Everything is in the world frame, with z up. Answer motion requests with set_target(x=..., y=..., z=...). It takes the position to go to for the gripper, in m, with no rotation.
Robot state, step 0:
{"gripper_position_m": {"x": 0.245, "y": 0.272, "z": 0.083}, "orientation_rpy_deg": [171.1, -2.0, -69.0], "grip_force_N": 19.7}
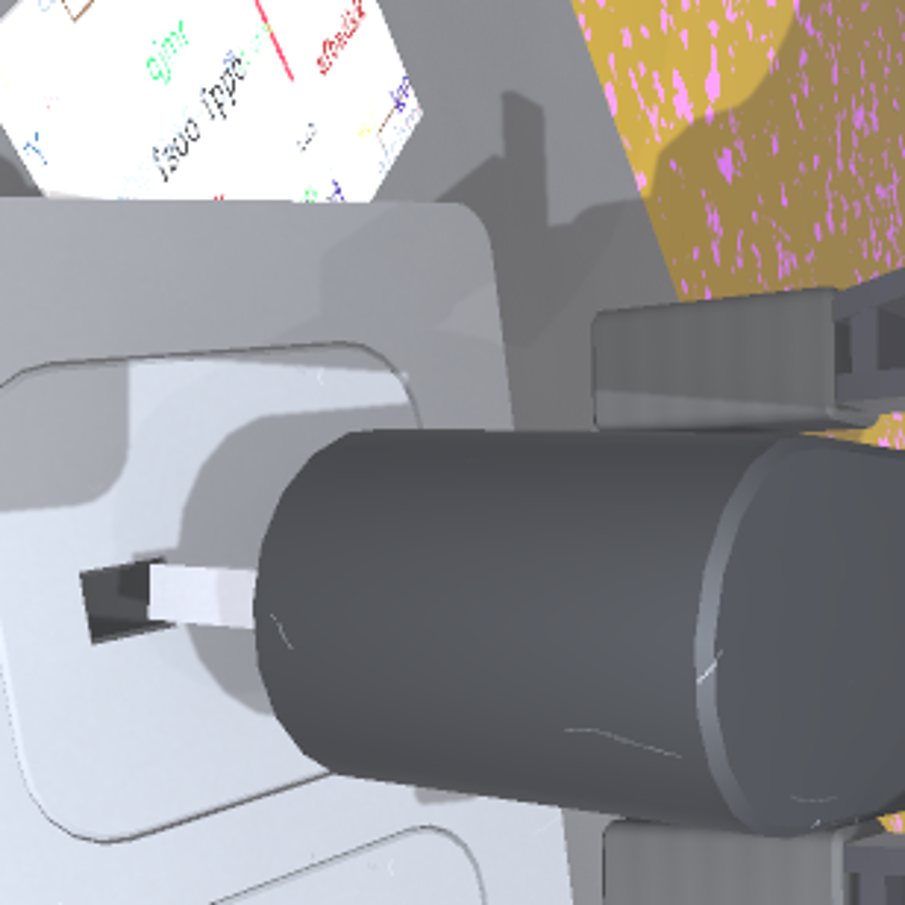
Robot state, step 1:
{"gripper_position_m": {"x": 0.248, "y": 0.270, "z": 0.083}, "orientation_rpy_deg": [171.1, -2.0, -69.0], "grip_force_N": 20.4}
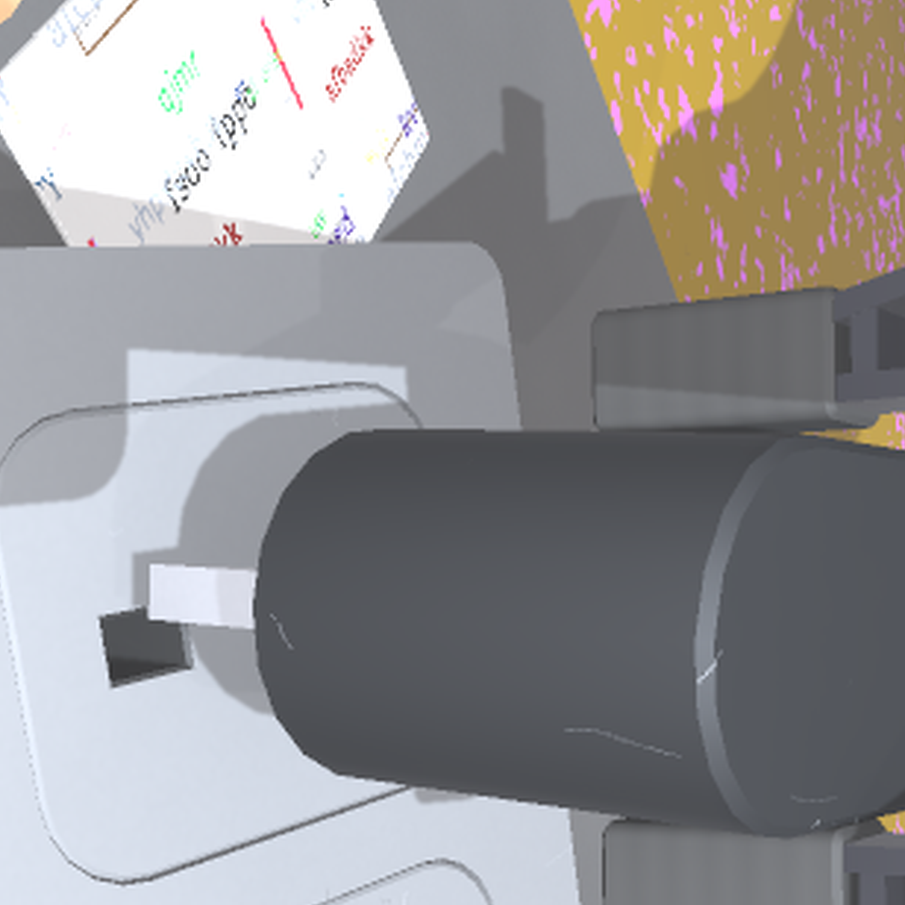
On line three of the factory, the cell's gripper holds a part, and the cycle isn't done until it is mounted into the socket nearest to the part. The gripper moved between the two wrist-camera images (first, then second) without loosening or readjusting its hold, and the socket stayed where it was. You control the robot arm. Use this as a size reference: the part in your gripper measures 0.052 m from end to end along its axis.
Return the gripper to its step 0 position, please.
set_target(x=0.245, y=0.272, z=0.083)
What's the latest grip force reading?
20.4 N
